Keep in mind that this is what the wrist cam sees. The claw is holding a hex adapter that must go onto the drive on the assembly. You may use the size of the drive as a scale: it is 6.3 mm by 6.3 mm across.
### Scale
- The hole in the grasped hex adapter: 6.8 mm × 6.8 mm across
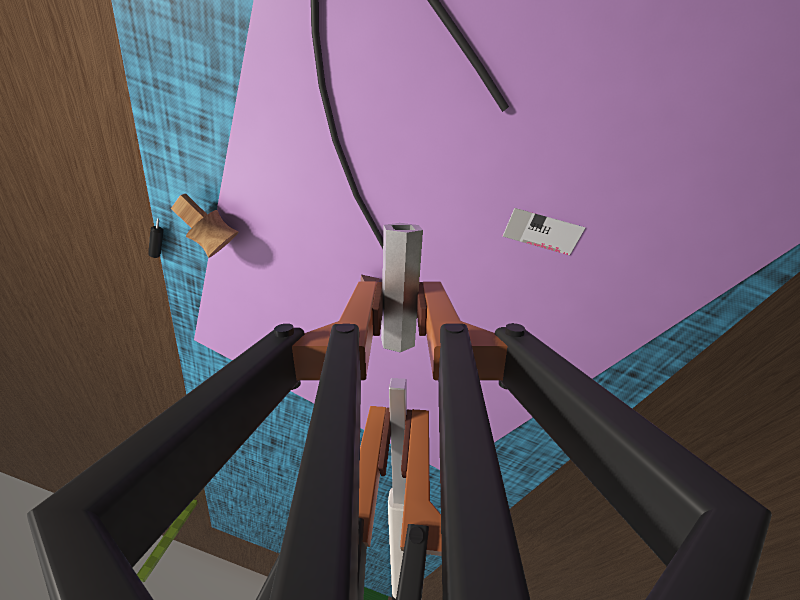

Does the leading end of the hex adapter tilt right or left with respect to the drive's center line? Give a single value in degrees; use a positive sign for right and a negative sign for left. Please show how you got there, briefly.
Leading end at (397, 343)
30 mm back along its center line: (401, 266)
If it were straight, that would be at (396, 268)
The difference has a component of 5.0 px right
At about 3.01 px/mm, that's 5.0 / 3.01 = 1.7 mm
Its rear end leans asin(1.7 / 30) = 3° that way, so its leading end points left
So: -3
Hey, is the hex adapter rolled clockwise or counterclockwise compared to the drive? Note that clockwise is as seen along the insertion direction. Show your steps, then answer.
Across its leading end, its midline runs from (382, 343) to (412, 342)
Matched to the drive, that would run from (382, 341) to (413, 344)
So it's rolled about 16° counterclockwise
So: counterclockwise
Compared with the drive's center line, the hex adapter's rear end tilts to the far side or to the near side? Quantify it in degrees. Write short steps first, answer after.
If it were straight, the hex adapter would be seen about 54° from end-on
It's seen about 58° from end-on
Its rear end leans 58 - 54 = 4° to the far side, so its leading end points to the near side
So: 4° to the far side
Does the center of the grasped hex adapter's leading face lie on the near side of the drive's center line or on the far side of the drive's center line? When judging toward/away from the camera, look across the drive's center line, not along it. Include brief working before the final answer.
Leading end at (397, 343), drive at (397, 383)
Gap along the axis ≈ 16.8 mm
Pushed straight on, it lands at (398, 377)
Its miss has a component of 5.3 px to the far side
Scale that way ≈ 1.74 px/mm
Offset = 5.3 / 1.74 = 3.0 mm
So: far side
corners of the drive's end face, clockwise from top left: (391, 377), (405, 378), (404, 388), (389, 387)
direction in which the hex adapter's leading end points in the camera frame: [-0.04, 0.90, 0.42]
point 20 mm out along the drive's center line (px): (397, 340)
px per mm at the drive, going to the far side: 1.8
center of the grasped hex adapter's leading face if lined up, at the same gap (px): (397, 347)
